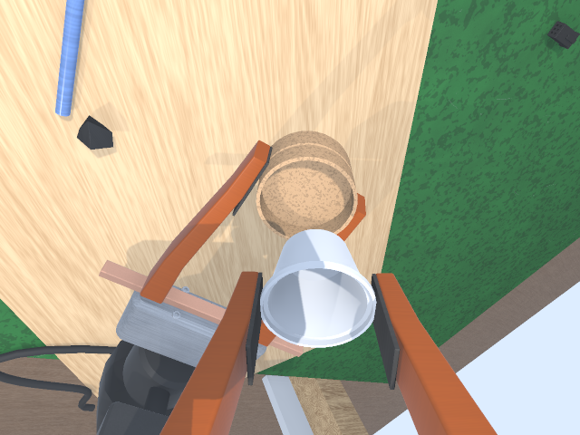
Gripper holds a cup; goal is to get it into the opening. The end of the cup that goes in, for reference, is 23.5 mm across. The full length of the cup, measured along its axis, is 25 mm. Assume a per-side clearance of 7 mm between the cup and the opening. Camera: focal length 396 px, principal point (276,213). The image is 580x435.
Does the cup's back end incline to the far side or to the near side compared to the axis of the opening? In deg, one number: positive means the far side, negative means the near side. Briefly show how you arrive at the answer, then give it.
If it were straight, the cup would be seen about 40° from end-on
It's seen about 40° from end-on
Its back end leans 40 - 40 = 0°
Answer: 0

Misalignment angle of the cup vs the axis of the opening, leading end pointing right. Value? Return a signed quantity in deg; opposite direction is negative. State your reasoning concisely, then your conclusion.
Leading end at (314,256)
20 mm back along its center line: (316,297)
If it were straight, that would be at (316,297)
The difference has a component of 0.0 px left
At about 3.24 px/mm, that's 0.0 / 3.24 = 0.0 mm
Its back end leans asin(0.0 / 20) = 0° that way
Answer: 0

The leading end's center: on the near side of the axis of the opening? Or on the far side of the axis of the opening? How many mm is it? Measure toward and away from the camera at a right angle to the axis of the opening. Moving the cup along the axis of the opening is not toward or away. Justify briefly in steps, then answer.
Leading end at (314,256), opening at (306,202)
Gap along the axis ≈ 26.7 mm
Pushed straight in, it lands at (313,214)
Its miss has a component of 11.4 px to the far side
Scale that way ≈ 2.08 px/mm
Offset = 11.4 / 2.08 = 5.5 mm
Answer: far side, 5.5 mm
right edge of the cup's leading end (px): (348,255)
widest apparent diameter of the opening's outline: 94 px
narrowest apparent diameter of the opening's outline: 79 px
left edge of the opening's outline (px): (260,204)
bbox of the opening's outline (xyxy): [260, 160, 353, 239]
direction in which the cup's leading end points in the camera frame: [0.05, -0.55, 0.83]
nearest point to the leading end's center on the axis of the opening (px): (307,244)
